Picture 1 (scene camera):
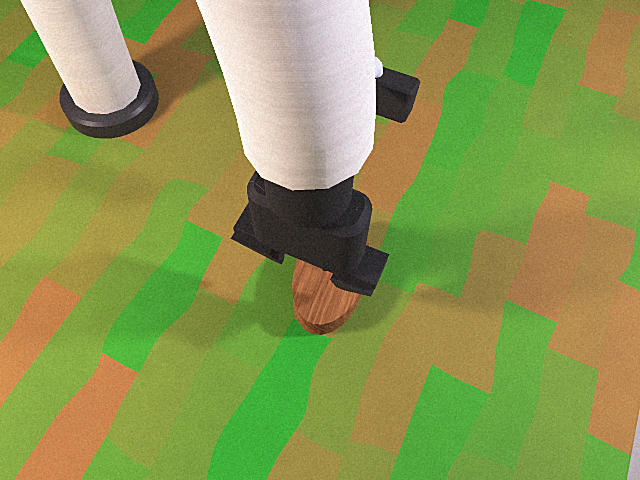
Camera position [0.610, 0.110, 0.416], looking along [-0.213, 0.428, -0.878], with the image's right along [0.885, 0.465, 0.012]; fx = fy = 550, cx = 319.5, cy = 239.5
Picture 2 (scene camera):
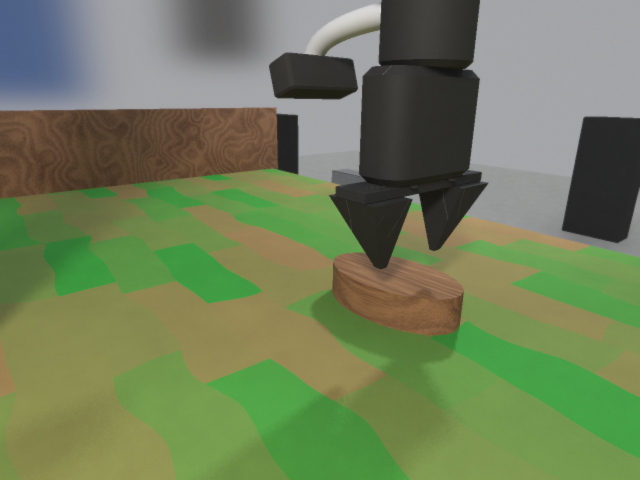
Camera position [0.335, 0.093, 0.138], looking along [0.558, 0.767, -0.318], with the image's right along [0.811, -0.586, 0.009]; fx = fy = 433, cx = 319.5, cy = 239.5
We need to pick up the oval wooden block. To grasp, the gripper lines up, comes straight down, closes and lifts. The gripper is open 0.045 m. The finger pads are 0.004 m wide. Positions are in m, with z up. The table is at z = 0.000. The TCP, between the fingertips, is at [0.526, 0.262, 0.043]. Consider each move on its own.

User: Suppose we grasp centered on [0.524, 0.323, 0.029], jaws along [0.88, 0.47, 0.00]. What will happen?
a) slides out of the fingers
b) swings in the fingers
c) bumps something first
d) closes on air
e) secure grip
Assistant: d

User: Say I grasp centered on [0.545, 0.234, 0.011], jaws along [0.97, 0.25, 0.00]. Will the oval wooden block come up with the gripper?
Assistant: No.
